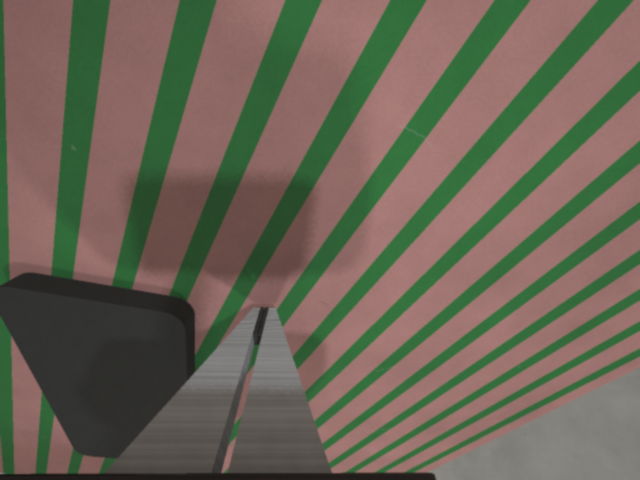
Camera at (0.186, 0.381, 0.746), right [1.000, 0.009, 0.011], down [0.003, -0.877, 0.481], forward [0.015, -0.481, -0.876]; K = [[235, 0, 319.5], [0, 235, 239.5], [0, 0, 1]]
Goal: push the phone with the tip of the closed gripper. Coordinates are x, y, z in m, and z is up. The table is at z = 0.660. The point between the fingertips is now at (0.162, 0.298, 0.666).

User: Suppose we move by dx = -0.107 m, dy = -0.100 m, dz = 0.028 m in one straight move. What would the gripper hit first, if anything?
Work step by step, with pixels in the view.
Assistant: Path of the gripper's tip: (265, 311) to (83, 479)
Height above the table: 0.006 m to 0.034 m
Nothing is in the way.
Answer: Nothing

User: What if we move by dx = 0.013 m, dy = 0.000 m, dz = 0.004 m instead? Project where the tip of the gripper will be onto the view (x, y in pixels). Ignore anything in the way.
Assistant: (293, 317)
